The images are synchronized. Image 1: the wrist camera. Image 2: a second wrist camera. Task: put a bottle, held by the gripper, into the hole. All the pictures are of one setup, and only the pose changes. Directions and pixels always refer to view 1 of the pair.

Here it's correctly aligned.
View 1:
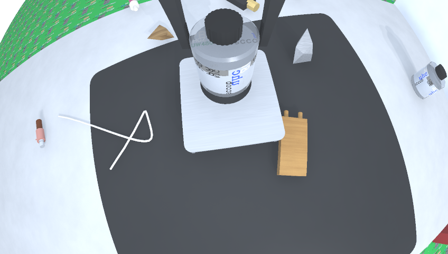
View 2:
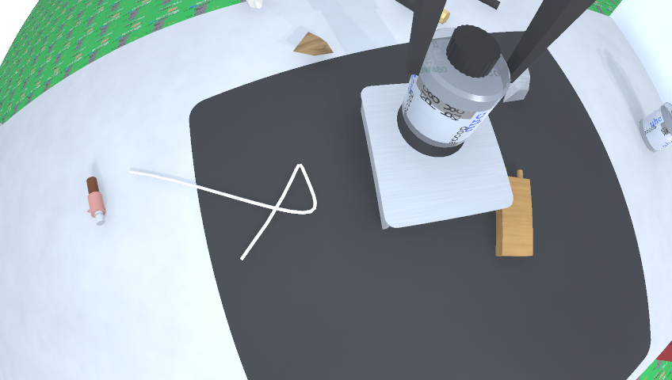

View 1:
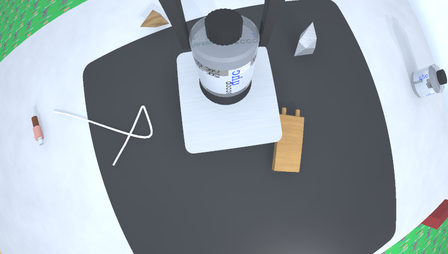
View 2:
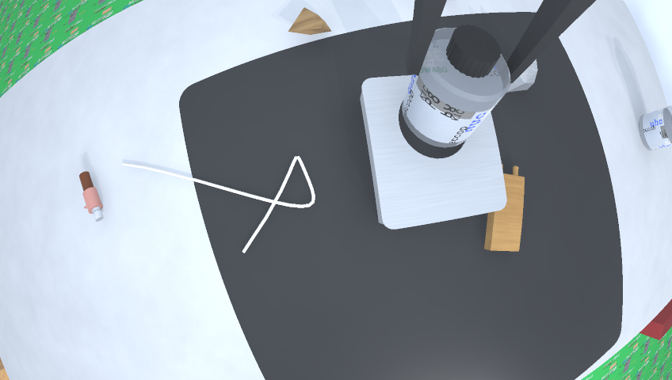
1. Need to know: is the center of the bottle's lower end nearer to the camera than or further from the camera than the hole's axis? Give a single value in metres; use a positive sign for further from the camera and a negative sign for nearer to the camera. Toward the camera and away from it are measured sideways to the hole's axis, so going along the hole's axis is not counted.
0.0027
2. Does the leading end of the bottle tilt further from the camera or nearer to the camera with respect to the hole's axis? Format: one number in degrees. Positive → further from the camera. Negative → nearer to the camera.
-12
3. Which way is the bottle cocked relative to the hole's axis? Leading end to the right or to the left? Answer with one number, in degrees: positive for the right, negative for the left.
3
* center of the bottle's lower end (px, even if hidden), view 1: (225, 74)

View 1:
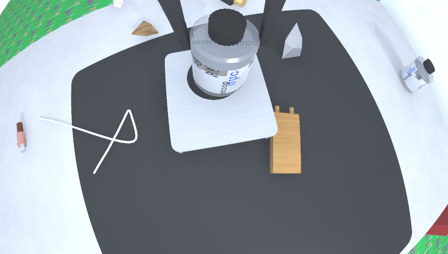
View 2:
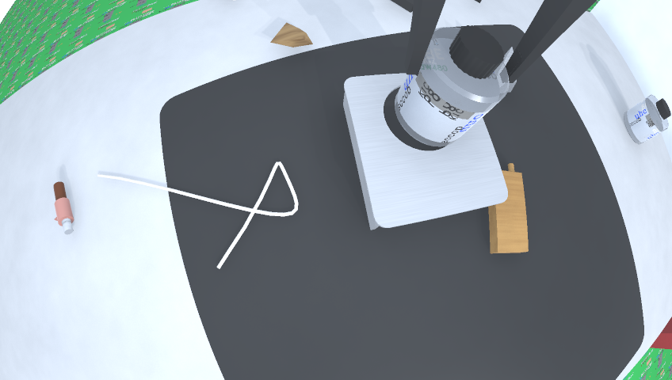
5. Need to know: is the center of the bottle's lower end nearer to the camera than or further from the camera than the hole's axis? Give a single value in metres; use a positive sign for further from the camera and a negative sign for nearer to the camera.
0.0008
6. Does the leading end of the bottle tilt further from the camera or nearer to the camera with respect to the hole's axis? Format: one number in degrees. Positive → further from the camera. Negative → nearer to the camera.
1
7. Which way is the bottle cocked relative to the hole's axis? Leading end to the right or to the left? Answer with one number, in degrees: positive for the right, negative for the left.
-3
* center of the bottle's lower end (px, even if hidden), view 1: (219, 73)
